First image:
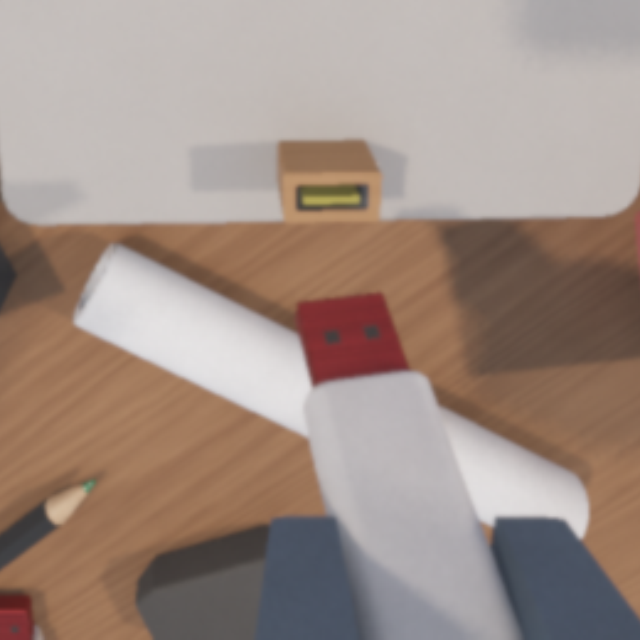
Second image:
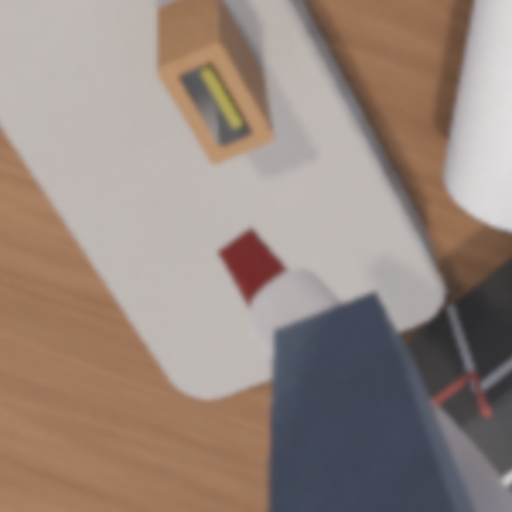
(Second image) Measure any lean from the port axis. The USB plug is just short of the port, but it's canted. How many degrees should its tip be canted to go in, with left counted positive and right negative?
-18.8°
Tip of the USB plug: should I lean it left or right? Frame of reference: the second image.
Right.
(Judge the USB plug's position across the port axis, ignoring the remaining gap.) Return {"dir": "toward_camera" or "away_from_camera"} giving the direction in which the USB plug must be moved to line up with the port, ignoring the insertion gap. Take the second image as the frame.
{"dir": "toward_camera"}
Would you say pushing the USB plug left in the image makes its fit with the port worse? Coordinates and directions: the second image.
No
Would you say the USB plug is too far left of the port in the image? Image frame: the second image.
No
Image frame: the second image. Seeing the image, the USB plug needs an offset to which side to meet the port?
The left
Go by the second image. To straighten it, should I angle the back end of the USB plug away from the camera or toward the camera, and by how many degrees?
Away from the camera, 17.2 degrees
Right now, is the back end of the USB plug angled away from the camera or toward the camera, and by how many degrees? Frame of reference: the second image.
Toward the camera, 17.2 degrees
